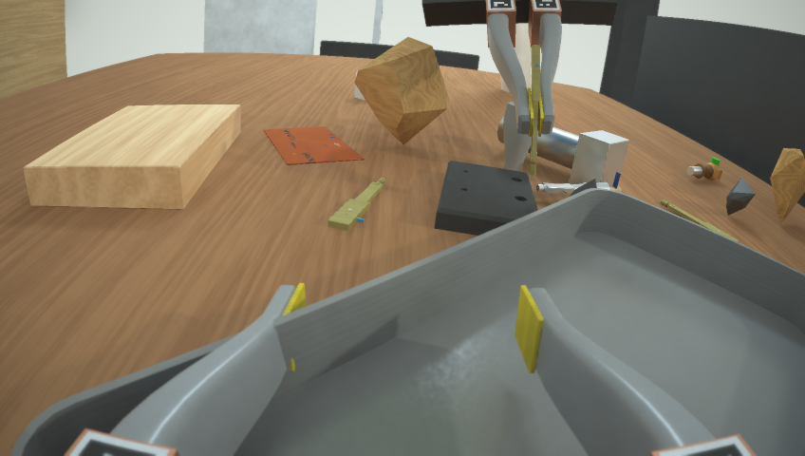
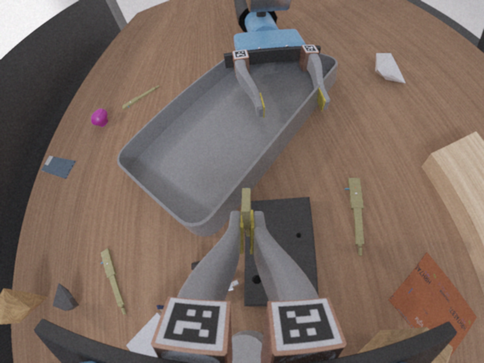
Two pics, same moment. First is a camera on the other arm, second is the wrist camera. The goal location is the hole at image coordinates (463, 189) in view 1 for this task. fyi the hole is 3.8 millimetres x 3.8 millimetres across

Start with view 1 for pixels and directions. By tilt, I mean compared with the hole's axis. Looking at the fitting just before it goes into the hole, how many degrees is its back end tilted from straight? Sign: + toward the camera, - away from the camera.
-5°

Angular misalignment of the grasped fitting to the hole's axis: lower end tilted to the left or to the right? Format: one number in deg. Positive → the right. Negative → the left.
8

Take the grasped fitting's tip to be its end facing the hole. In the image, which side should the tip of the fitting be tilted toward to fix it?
Left
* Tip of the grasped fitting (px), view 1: (532, 174)
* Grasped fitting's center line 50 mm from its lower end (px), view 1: (535, 77)
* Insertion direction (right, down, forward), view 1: [-0.10, 0.89, 0.44]
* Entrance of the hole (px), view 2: (298, 235)
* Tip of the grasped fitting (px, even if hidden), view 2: (248, 233)
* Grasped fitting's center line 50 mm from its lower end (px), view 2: (246, 211)
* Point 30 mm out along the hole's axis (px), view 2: (301, 221)
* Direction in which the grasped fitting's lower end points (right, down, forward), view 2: [0.04, 0.42, 0.91]
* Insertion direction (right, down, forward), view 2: [0.18, 0.50, 0.85]
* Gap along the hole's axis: 14 mm
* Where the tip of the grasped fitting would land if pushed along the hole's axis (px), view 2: (251, 239)
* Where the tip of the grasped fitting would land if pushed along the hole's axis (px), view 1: (527, 199)

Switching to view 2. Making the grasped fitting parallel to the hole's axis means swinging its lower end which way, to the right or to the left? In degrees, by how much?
Right, 7°

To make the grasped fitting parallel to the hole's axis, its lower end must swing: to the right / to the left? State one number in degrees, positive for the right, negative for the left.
7
